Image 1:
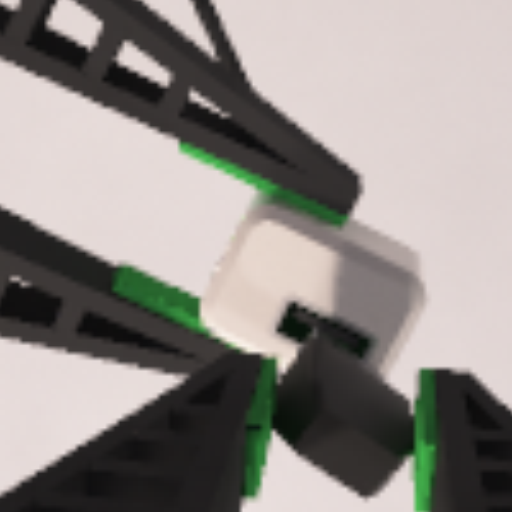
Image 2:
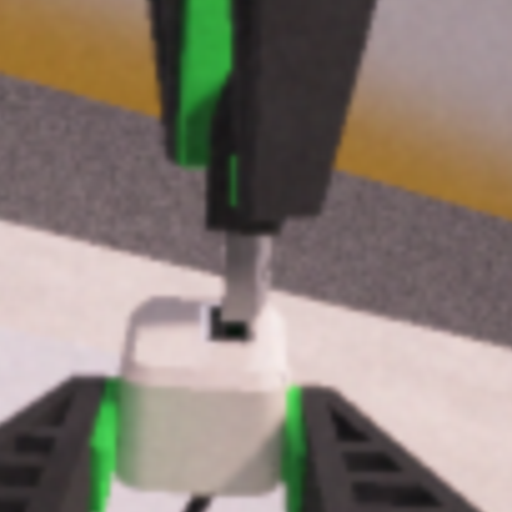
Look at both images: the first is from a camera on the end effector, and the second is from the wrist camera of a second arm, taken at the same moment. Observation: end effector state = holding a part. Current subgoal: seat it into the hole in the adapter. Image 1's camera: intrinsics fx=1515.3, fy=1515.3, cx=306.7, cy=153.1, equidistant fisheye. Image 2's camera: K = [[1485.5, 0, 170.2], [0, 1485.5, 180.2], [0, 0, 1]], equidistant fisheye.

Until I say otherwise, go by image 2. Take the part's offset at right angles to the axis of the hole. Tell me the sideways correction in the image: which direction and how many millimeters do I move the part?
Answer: Left, 2 mm
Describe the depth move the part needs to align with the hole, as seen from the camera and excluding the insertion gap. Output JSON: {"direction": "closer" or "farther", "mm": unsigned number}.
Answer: {"direction": "closer", "mm": 4}
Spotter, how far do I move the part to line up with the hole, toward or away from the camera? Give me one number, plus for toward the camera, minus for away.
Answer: +4 mm
